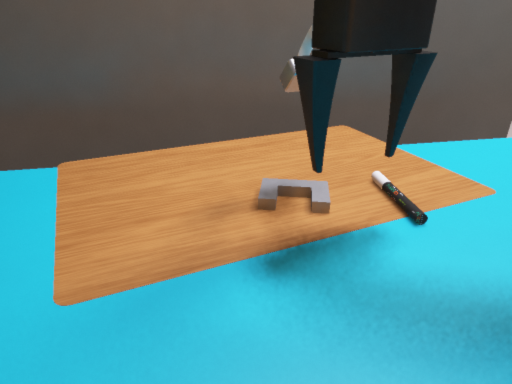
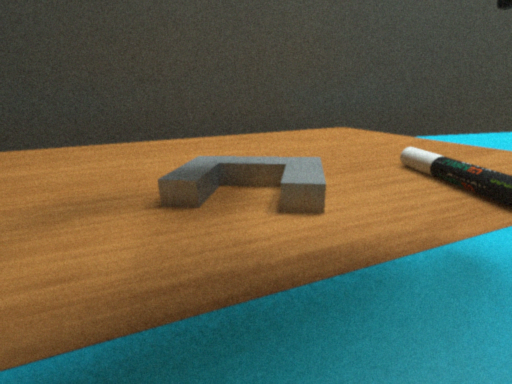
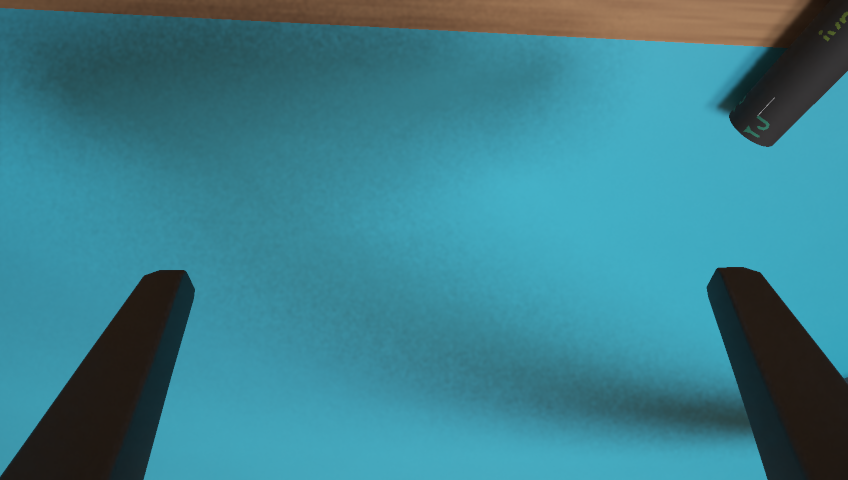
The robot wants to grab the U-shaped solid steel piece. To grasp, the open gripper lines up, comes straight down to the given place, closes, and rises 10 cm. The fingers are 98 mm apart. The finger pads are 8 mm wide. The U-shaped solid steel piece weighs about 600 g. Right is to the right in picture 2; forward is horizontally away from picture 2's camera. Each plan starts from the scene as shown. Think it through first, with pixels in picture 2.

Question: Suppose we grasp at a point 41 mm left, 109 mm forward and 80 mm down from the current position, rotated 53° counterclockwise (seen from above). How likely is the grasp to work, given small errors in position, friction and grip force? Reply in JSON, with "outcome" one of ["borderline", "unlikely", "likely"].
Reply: Open fingertips: (250, 188) and (274, 155)
Their height above the table: 11 mm
Way in: clear.
The fingers overlap it by 6 mm from their tips.
Width at the pads: 24 mm
Once gripped, the pads press on it head-on.
Weight: about 600 g
Center of mass: (251, 176), 18 mm horizontally from the middle of where it's gripped
The pads can hold that.
Answer: {"outcome": "likely"}

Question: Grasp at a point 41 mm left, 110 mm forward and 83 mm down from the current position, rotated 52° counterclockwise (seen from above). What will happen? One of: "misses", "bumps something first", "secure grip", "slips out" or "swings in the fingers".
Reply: Open fingertips: (248, 192) and (275, 157)
Their height above the table: 8 mm
Way in: clear.
The fingers overlap it by 9 mm from their tips.
Width at the pads: 24 mm
Once gripped, the pads press on it head-on.
Weight: about 600 g
Center of mass: (251, 176), 18 mm horizontally from the middle of where it's gripped
The pads can hold that.
Answer: secure grip

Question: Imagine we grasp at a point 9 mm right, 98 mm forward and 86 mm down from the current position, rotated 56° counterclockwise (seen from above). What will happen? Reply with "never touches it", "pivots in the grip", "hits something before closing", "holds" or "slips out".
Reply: Open fingertips: (344, 202) and (329, 162)
Their height above the table: 5 mm
Way in: clear.
Between the pads: nothing. They close 7 mm to the side of it.
Answer: never touches it

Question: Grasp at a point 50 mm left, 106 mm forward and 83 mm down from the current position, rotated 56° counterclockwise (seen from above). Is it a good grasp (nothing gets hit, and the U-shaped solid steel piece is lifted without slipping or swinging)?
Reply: Open fingertips: (238, 196) and (262, 159)
Their height above the table: 7 mm
Way in: clear.
The fingers overlap it by 10 mm from their tips.
Width at the pads: 24 mm
Once gripped, the pads press on it head-on.
Weight: about 600 g
Center of mass: (251, 176), 17 mm horizontally from the middle of where it's gripped
The pads can hold that.
Answer: Yes

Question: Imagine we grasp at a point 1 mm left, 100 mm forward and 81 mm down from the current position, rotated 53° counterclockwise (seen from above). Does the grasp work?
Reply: Open fingertips: (321, 194) and (320, 157)
Their height above the table: 9 mm
Way in: a finger hits the U-shaped solid steel piece at (326, 184).
Answer: No

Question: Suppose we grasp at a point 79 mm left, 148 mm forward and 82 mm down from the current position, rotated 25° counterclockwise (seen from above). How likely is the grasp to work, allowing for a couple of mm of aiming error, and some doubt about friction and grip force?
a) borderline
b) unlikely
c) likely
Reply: Open fingertips: (174, 171) and (256, 151)
Their height above the table: 9 mm
Way in: clear.
The fingers overlap it by 8 mm from their tips.
They only catch its edge, so the first finger pushes it aside.
Answer: b
